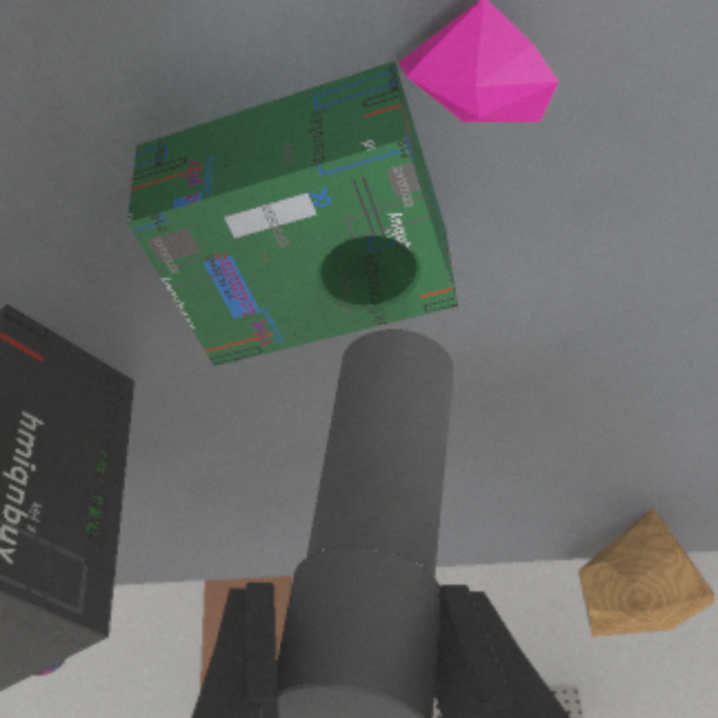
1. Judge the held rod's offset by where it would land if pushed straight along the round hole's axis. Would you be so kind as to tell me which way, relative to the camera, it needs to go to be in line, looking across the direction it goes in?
Away from the camera
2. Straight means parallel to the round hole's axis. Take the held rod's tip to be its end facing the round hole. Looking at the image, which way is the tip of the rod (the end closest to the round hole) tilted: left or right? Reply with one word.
right
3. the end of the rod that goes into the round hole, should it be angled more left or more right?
left
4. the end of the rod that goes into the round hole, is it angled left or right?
right
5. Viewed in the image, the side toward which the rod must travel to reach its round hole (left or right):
Left
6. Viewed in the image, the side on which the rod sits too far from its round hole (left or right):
Right
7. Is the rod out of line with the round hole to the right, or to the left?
right
